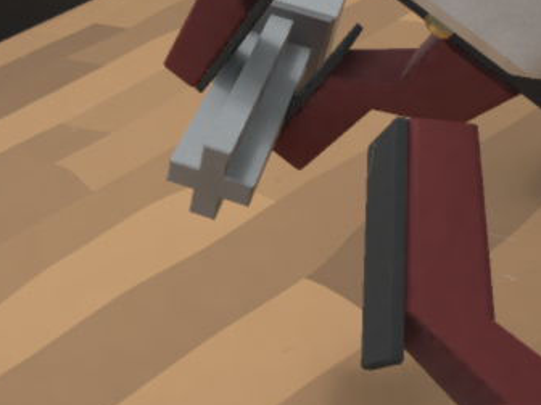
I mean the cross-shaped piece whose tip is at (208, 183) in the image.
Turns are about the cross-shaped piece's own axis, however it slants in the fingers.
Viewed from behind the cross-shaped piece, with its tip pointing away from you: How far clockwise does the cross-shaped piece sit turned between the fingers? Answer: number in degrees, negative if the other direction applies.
21
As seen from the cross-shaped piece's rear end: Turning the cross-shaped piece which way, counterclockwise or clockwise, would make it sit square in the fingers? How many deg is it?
counterclockwise, 21 degrees
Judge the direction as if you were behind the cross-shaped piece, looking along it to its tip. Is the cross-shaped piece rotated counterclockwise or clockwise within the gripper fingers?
clockwise
